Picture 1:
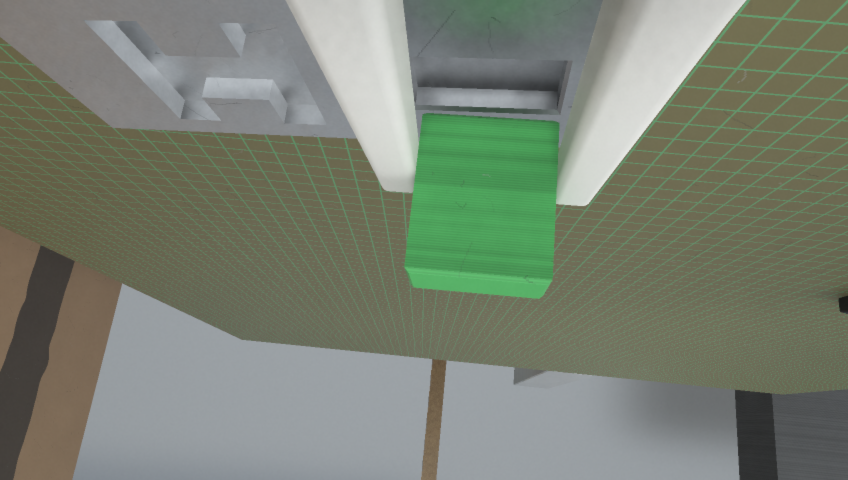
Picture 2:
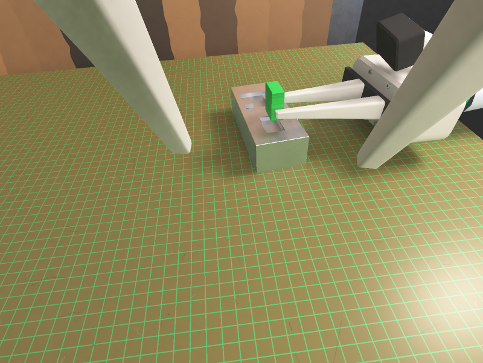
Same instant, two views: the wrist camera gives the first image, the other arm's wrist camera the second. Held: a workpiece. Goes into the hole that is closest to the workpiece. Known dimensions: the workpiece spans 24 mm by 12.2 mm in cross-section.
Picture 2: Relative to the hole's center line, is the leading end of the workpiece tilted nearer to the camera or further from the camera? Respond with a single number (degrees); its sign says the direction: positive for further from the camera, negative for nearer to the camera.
-0.4
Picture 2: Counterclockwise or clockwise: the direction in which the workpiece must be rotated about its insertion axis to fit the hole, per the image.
counterclockwise
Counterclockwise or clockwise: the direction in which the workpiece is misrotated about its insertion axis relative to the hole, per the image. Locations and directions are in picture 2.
clockwise
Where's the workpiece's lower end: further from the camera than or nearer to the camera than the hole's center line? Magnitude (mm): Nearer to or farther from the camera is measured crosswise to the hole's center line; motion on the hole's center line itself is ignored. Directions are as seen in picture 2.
0.8 mm nearer
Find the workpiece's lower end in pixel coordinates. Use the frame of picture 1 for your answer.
(489, 131)
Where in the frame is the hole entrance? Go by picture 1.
(484, 87)
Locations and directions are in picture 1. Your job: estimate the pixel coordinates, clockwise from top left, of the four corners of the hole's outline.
(404, 58), (567, 63), (556, 113), (415, 107)
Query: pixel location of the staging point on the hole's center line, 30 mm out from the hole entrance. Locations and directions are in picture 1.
(473, 234)
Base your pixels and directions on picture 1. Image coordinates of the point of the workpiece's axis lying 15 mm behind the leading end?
(483, 206)
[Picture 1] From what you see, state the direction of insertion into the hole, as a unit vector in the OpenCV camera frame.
[0.10, -0.95, 0.29]
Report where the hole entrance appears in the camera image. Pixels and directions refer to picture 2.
(271, 123)
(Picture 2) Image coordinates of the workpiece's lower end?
(274, 115)
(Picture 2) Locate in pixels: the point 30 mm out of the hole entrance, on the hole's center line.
(272, 96)
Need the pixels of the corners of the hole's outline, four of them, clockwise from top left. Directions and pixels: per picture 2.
(259, 117), (275, 115), (284, 129), (267, 132)
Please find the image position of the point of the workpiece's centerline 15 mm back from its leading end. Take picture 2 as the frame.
(274, 101)
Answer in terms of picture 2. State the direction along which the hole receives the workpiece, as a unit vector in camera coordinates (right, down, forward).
[0.05, 0.73, 0.68]
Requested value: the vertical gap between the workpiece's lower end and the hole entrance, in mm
10.4
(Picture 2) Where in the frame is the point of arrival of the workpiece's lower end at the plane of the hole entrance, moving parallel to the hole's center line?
(273, 124)
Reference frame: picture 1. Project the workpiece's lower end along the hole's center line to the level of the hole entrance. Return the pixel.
(492, 81)
